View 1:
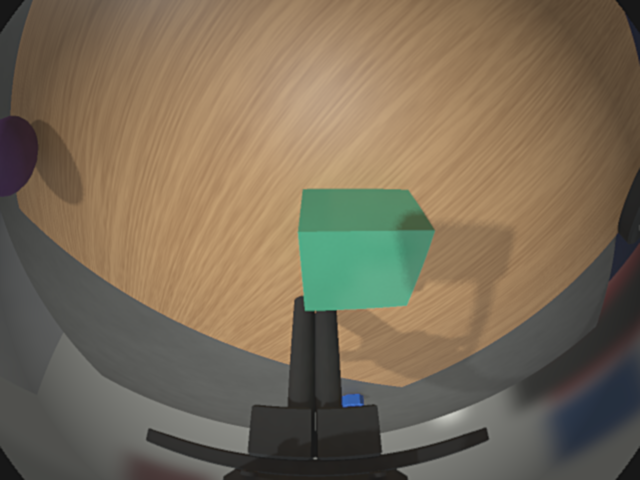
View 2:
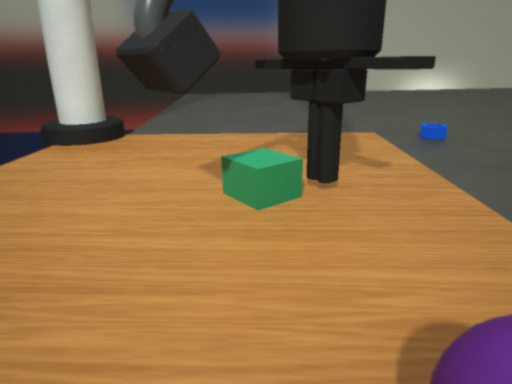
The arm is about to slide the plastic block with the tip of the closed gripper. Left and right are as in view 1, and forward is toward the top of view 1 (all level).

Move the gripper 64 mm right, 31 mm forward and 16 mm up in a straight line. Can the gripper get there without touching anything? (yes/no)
no
